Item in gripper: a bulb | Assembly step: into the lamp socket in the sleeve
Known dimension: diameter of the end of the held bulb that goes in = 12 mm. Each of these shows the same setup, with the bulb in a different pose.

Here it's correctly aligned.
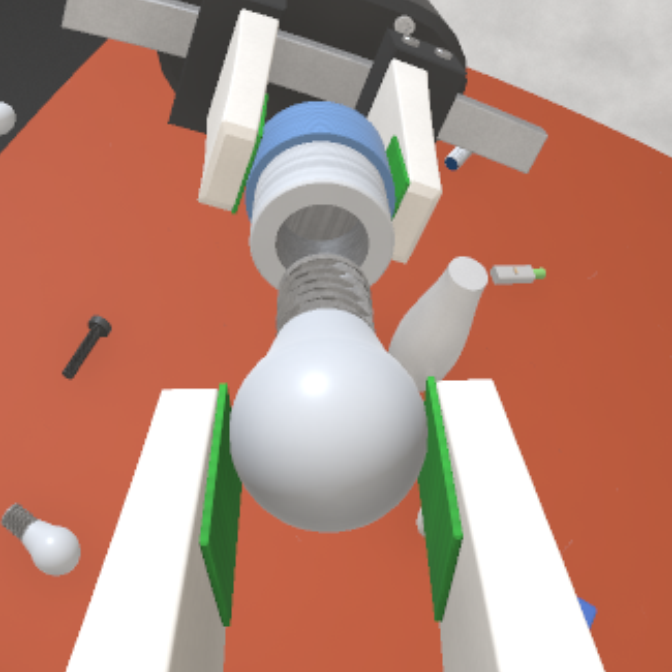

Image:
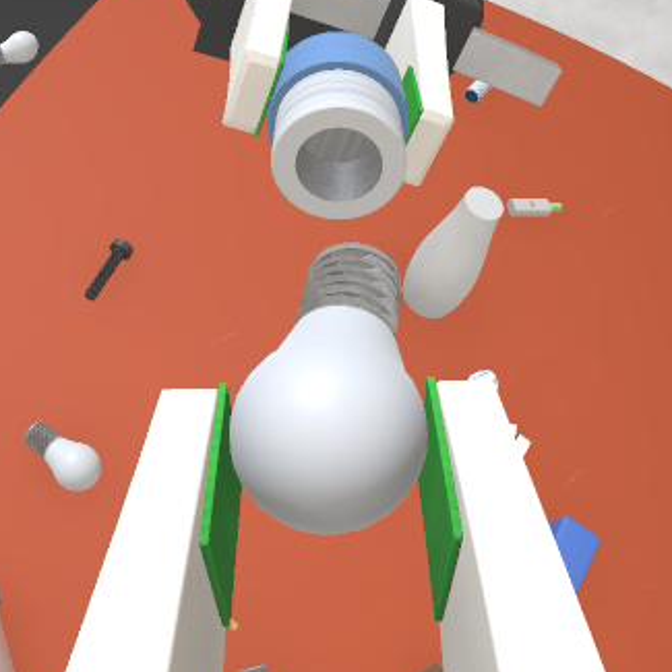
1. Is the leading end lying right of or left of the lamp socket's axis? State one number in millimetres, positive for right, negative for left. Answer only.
1.8

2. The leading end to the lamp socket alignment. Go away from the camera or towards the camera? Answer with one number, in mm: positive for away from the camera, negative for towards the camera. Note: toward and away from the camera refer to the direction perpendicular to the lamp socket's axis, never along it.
-2.1

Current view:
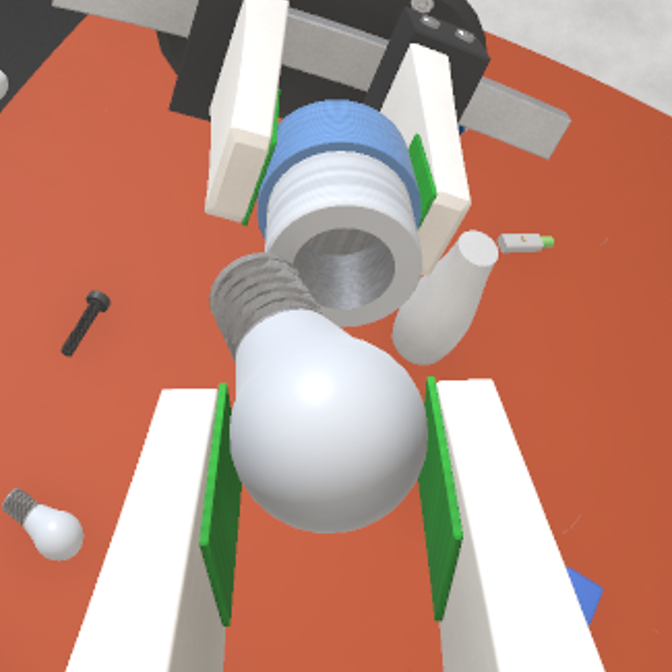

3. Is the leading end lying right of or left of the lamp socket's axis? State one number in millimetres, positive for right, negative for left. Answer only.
-11.4

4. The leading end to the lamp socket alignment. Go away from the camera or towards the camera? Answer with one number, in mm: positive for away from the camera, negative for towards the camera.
-0.7

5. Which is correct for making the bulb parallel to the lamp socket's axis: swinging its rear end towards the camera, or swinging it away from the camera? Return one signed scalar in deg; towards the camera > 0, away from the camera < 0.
-1
